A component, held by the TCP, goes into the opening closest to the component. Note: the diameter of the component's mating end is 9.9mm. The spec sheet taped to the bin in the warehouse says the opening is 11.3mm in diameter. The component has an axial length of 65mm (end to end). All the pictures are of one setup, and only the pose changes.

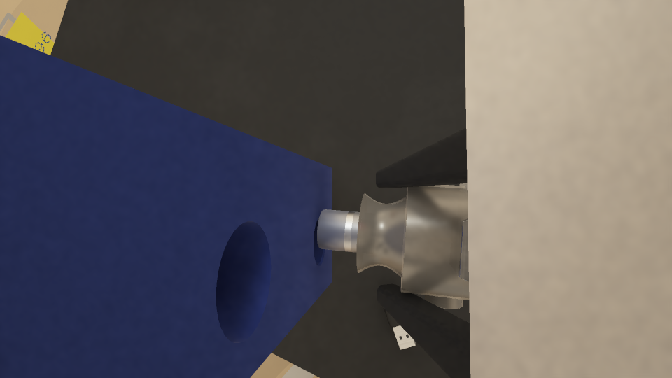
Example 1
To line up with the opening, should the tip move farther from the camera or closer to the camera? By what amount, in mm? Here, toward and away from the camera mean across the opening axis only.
0 mm
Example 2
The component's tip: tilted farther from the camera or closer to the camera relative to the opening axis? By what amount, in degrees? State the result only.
closer, 1°
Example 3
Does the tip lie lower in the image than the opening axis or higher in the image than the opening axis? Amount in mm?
higher, 3 mm
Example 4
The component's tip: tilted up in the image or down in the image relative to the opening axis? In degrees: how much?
up, 4°
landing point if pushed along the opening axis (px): (319, 228)

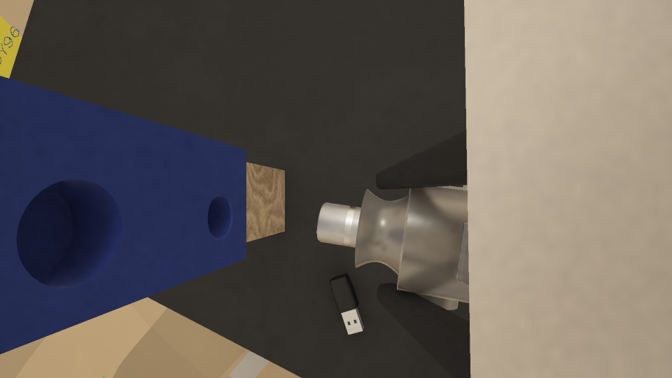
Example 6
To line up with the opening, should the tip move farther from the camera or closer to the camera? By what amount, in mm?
closer, 2 mm
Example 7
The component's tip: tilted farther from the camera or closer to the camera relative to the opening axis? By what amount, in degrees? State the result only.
closer, 1°
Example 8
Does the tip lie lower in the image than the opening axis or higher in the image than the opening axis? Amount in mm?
lower, 1 mm
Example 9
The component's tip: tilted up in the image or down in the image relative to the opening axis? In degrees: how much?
up, 8°
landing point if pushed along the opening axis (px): (224, 221)

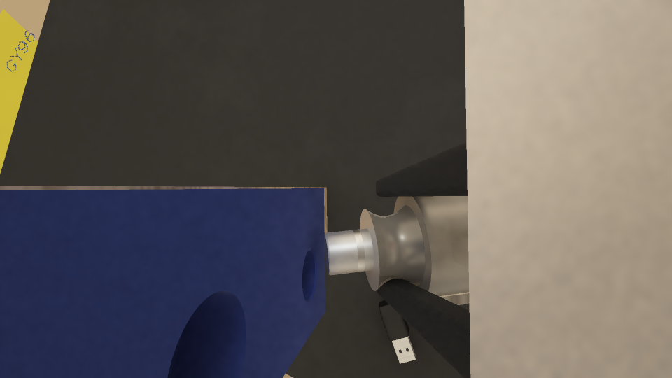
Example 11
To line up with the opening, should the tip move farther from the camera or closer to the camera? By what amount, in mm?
closer, 2 mm
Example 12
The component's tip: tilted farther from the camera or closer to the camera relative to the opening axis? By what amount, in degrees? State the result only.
closer, 18°
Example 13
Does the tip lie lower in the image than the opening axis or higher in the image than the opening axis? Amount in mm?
higher, 5 mm
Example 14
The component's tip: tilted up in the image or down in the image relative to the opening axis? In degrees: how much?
down, 9°
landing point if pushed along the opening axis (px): (313, 253)
